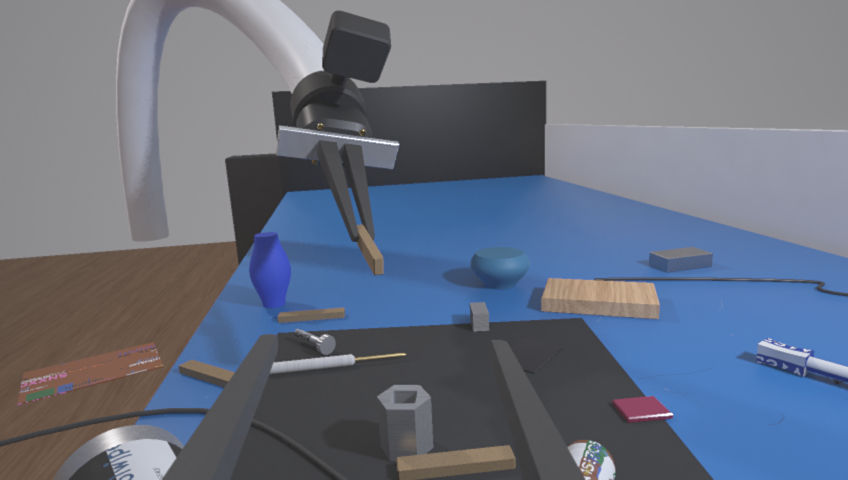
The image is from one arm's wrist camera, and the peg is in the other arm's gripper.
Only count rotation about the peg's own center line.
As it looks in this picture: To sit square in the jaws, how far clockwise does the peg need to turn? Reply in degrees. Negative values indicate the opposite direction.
10
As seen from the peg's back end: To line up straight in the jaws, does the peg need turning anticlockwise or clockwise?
Anticlockwise
